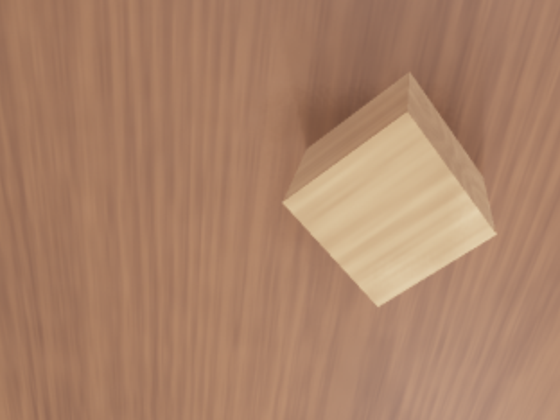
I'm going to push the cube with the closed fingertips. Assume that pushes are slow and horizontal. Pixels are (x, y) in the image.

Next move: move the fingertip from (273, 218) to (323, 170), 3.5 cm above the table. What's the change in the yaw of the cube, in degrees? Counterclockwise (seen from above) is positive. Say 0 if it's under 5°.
-25
